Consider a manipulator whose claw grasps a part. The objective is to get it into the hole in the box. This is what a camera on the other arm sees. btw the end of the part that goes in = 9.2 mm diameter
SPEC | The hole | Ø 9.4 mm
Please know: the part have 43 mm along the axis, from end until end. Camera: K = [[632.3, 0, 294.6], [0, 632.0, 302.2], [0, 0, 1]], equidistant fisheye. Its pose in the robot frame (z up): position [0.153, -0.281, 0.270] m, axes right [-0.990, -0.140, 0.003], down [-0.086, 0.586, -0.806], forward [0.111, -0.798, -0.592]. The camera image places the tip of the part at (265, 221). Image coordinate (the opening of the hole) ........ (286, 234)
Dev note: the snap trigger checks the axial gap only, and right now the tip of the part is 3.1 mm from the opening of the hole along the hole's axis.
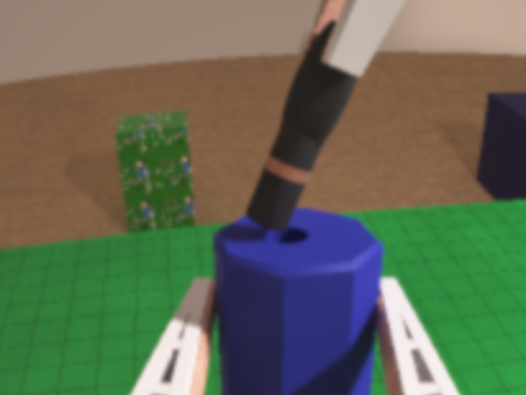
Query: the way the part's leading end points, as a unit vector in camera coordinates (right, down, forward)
[-0.38, 0.85, 0.35]
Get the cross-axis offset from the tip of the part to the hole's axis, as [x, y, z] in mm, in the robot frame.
[-4.2, -1.1, -0.1]
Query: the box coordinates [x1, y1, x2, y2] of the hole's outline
[263, 226, 309, 243]
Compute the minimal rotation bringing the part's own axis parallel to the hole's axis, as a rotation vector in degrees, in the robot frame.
[-9, 20, 3]
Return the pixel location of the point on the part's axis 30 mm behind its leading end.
(322, 86)
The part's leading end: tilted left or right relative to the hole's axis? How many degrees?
Left, 22°
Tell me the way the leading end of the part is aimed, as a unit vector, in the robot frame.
[0.34, 0.28, -0.90]
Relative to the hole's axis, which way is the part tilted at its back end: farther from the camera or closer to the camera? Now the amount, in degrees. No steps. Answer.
Farther, 6°
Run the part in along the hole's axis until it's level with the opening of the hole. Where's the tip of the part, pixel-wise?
(265, 235)
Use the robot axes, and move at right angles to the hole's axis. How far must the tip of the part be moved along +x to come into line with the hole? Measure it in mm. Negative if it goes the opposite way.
-4
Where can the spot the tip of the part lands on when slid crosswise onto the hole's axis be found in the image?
(286, 221)
